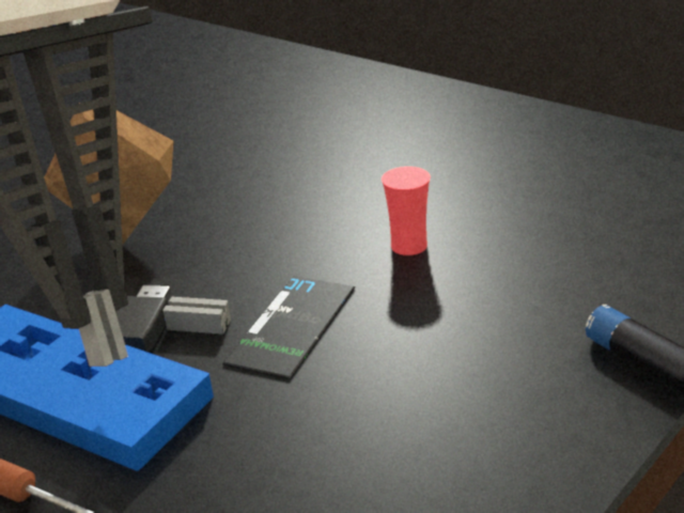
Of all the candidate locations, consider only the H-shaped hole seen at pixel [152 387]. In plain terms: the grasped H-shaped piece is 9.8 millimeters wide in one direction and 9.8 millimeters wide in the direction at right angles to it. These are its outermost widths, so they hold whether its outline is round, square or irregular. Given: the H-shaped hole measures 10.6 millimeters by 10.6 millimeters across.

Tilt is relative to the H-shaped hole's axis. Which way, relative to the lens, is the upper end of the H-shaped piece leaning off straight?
Away from the lens

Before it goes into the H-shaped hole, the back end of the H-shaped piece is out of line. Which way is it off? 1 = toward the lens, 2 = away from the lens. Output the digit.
2

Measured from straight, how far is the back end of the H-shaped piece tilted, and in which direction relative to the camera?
25.0°, away from the camera

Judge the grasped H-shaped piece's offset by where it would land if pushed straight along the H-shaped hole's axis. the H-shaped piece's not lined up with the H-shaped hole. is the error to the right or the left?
to the left

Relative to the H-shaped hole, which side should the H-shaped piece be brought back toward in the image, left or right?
Right

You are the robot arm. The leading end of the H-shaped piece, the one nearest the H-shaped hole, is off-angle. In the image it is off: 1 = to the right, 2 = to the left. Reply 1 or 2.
1

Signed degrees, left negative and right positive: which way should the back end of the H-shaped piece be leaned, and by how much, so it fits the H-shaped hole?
+2.3°
